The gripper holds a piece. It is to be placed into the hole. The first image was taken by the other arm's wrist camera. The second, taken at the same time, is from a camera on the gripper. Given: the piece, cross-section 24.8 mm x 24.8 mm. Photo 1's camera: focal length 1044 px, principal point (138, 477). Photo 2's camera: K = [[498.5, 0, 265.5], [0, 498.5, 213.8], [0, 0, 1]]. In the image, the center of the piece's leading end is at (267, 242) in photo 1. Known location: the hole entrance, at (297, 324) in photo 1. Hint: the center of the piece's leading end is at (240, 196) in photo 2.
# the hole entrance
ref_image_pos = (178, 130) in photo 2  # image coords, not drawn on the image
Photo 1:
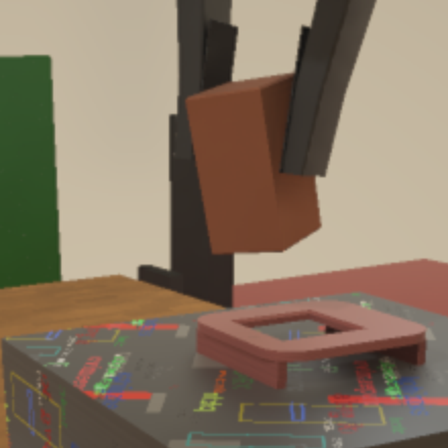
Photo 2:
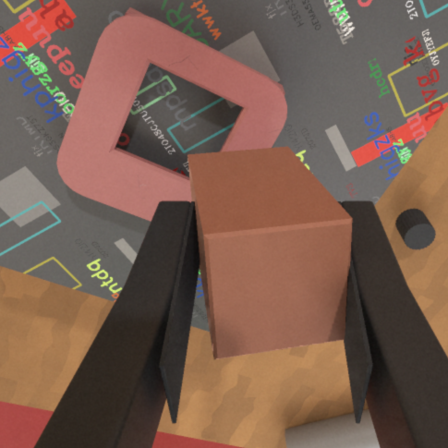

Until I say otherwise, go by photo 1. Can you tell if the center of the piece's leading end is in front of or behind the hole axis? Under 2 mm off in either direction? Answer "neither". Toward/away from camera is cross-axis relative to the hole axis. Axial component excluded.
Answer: Behind
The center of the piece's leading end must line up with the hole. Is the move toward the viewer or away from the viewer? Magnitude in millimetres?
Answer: Toward, 16 mm
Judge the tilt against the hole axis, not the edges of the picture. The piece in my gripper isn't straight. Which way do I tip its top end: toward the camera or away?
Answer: Away from the camera.
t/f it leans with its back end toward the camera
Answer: true
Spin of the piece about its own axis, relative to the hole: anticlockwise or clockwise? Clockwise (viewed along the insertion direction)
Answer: Anticlockwise
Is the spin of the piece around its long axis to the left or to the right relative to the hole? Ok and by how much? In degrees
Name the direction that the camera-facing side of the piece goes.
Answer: Right, 29°
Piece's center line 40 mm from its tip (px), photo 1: (246, 107)
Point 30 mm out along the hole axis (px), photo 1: (301, 222)
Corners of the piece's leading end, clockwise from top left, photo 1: (215, 254), (253, 232), (319, 229), (283, 252)
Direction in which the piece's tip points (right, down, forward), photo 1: [0.20, 0.89, 0.41]
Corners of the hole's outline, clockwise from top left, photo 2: (149, 63), (244, 109), (202, 187), (113, 150)
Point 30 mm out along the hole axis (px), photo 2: (169, 181)
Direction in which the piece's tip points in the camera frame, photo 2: [-0.20, -0.39, 0.90]
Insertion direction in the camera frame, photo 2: [-0.08, -0.53, 0.84]
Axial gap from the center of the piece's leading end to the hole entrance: 22 mm
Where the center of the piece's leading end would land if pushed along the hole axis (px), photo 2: (237, 159)
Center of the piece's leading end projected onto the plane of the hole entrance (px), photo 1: (265, 312)
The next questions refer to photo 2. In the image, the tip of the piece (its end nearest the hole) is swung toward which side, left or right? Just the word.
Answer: left
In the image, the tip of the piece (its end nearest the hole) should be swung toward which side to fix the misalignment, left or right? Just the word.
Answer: right
